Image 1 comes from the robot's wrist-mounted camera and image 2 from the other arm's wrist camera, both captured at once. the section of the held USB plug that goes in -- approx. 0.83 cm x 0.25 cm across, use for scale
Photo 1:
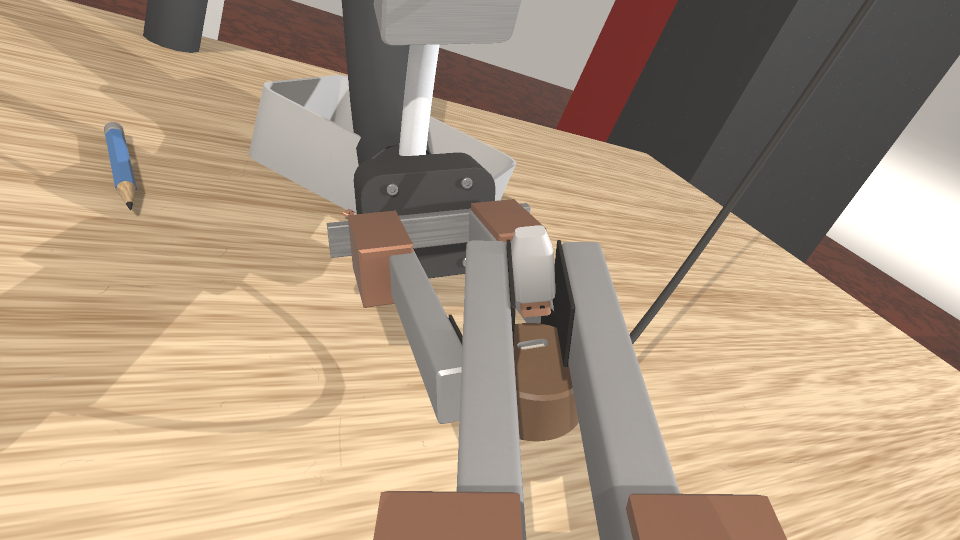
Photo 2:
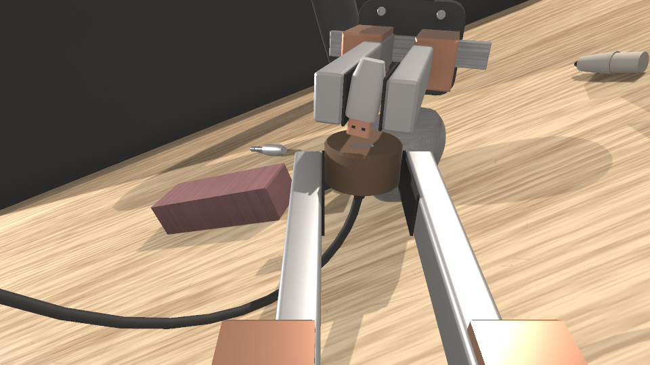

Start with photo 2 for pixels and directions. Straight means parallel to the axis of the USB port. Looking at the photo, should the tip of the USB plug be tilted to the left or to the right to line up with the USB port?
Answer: To the right.
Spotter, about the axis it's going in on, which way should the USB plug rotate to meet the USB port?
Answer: Counterclockwise
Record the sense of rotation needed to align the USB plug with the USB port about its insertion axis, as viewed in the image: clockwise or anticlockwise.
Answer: anticlockwise
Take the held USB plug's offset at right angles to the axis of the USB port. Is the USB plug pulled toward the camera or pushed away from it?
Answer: pulled
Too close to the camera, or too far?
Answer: Too close.
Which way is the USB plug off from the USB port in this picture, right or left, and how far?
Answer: Left, 2 mm
